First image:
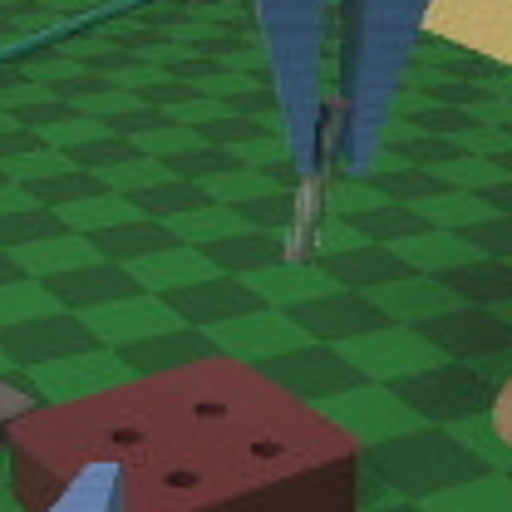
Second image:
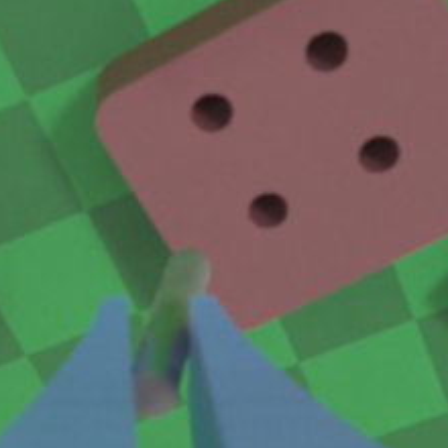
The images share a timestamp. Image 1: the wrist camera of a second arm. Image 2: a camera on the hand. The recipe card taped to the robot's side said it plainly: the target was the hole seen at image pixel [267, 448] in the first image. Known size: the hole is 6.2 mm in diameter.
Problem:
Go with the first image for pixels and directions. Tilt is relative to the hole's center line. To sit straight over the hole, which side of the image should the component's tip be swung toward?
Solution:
Right
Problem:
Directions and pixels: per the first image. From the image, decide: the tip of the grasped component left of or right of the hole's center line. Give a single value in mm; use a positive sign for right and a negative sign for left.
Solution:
+4.7
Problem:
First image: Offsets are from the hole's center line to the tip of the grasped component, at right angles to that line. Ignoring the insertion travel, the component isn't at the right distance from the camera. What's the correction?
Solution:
Bring it closer to the camera.
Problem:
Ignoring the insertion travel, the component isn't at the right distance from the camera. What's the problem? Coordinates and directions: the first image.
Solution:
It's too far from the camera.
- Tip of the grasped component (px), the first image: (297, 258)
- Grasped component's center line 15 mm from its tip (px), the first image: (317, 181)
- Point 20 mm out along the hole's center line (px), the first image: (268, 350)
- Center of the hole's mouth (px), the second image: (212, 113)
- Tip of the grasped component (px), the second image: (189, 267)
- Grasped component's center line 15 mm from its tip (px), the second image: (171, 325)
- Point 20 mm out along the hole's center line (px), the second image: (224, 170)
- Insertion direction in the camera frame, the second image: [-0.02, -0.49, 0.87]
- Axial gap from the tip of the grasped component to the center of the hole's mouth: 34.9 mm
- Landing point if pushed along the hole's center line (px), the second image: (173, 152)
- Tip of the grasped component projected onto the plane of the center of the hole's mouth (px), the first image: (292, 430)
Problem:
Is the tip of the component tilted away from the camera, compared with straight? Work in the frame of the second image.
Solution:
Yes
